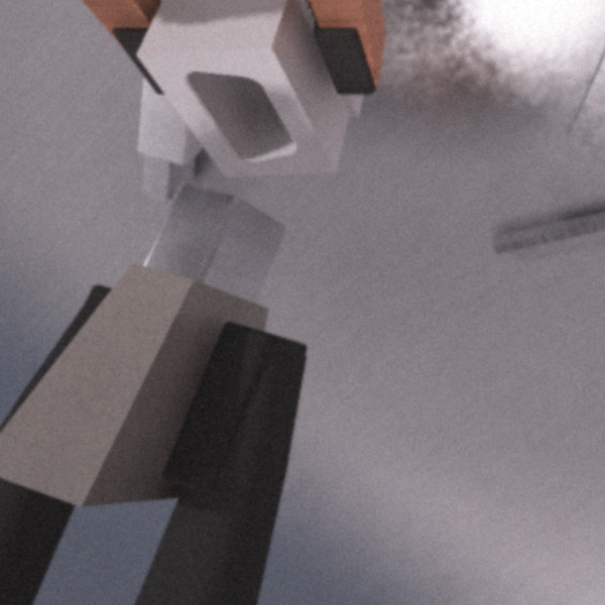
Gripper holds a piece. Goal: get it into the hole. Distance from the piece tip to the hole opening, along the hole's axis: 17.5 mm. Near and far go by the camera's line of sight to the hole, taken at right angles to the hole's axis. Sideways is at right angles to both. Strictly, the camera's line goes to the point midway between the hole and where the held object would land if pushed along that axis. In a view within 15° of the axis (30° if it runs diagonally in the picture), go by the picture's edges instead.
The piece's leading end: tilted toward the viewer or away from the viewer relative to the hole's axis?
Toward

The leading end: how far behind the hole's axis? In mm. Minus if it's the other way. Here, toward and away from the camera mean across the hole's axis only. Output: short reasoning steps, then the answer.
Leading end at [240, 207], hole at [245, 119]
Gap along the axis ≈ 17.5 mm
Pushed straight in, it lands at [267, 118]
Its miss has a component of 5.8 px toward the viewer
Scale that way ≈ 3.23 px/mm
Offset = 5.8 / 3.23 = 1.8 mm
Answer: -1.8

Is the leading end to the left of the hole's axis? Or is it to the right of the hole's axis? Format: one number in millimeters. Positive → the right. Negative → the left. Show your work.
Leading end at [240, 207], hole at [245, 119]
Gap along the axis ≈ 17.5 mm
Pushed straight in, it lands at [267, 118]
Its miss has a component of 21.0 px to the right
Scale that way ≈ 6.02 px/mm
Offset = 21.0 / 6.02 = 3.5 mm
Answer: +3.5

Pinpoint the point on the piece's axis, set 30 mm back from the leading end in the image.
[153, 408]

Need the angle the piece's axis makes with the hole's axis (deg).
21°
